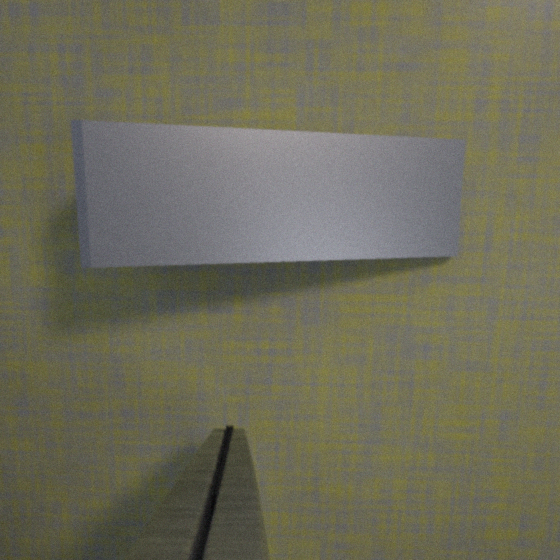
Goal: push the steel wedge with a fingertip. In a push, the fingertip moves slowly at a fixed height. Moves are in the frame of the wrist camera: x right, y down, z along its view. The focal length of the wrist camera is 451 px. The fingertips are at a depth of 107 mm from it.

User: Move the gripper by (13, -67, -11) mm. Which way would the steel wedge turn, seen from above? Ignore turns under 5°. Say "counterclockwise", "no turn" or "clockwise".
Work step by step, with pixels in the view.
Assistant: The push goes from (231, 457) to (286, 164).
In the view, it goes mostly up.
The center of mass is at (243, 198).
The push's line passes right of the center of mass.
Pushing up, right of the center of mass, turns it counterclockwise.
Answer: counterclockwise

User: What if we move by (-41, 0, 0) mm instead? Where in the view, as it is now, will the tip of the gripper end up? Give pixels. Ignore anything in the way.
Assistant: (59, 457)
